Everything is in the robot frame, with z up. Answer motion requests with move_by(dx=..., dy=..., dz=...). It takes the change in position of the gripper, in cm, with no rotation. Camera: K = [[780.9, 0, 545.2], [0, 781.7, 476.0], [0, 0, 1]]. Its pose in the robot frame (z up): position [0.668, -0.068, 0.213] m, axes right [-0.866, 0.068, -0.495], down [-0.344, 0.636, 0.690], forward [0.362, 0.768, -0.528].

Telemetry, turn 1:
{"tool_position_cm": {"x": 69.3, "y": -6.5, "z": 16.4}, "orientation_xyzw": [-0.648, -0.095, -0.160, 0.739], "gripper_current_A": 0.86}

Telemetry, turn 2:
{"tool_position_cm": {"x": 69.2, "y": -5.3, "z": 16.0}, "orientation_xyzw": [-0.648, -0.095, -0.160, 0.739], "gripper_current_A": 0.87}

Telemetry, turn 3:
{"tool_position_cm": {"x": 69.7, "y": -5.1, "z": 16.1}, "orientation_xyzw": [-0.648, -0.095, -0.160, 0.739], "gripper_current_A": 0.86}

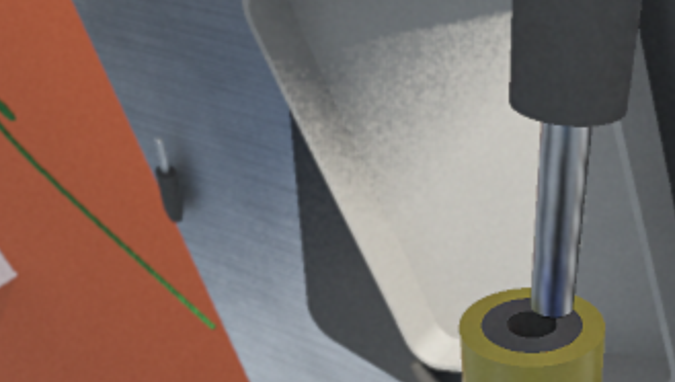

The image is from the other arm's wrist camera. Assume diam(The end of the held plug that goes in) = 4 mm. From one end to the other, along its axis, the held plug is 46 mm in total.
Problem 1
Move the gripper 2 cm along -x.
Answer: move_by(dx=-2.0, dy=0.0, dz=0.0)

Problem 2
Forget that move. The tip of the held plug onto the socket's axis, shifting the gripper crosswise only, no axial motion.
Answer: move_by(dx=0.2, dy=0.0, dz=0.0)

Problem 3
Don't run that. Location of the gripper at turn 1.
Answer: {"x": 69.3, "y": -6.5, "z": 16.4}

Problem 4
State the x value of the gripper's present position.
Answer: 69.7 cm
